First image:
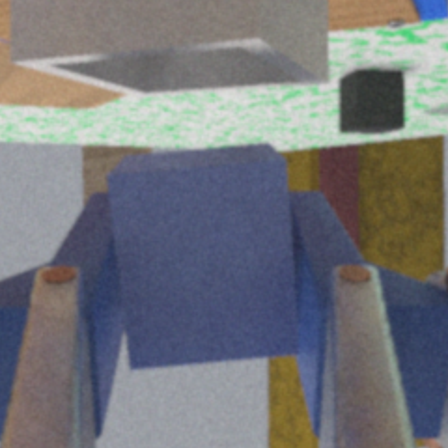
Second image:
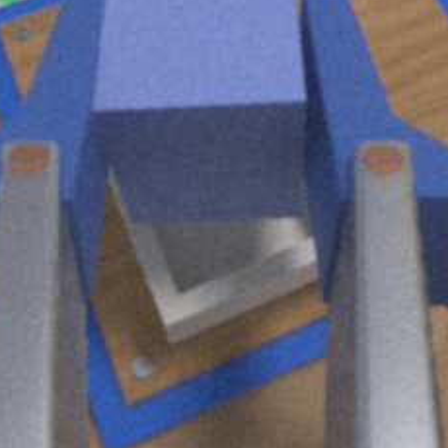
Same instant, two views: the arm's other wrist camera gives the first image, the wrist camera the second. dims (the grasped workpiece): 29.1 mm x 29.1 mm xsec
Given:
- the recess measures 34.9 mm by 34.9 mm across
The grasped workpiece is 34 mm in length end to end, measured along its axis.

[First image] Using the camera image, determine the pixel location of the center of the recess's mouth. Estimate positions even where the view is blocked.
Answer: [184, 74]

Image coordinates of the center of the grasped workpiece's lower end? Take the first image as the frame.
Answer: [196, 156]

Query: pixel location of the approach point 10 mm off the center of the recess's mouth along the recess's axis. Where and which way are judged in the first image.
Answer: [184, 129]

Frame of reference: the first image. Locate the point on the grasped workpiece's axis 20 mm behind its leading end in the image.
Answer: [206, 262]

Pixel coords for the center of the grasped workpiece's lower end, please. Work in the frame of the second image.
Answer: [216, 149]

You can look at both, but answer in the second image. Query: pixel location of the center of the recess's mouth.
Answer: [226, 179]

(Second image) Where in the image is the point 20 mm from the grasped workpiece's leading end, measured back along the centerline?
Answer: [206, 82]

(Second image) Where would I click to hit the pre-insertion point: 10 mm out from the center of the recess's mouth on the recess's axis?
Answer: [227, 160]

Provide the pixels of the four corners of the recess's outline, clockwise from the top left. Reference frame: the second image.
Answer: [115, 137], [267, 79], [344, 223], [178, 295]

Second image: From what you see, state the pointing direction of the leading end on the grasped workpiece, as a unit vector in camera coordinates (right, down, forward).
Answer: [0.09, 0.62, 0.78]

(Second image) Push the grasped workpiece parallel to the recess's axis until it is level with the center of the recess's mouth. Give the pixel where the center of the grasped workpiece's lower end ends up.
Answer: [215, 178]

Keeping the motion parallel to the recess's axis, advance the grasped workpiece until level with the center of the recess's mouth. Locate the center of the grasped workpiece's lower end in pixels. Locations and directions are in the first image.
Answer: [196, 74]

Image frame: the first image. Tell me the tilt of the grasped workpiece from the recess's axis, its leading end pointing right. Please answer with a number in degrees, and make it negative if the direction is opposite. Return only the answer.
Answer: -5

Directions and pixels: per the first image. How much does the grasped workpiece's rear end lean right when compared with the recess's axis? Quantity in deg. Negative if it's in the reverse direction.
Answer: 5

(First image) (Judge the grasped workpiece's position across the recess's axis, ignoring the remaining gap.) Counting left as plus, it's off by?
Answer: -2.1 mm

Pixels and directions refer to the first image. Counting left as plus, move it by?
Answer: 2.1 mm

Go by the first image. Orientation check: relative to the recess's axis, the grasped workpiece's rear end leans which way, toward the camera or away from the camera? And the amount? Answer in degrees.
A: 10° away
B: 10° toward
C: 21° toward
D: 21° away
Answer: A

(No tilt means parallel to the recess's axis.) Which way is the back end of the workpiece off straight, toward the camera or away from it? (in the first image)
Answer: Away from the camera, by 10°.

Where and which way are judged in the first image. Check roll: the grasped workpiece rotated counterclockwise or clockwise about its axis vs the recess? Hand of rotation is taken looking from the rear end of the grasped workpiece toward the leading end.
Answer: Clockwise

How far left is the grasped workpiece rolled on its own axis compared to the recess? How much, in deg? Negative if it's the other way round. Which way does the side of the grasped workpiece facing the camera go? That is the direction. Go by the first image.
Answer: -23
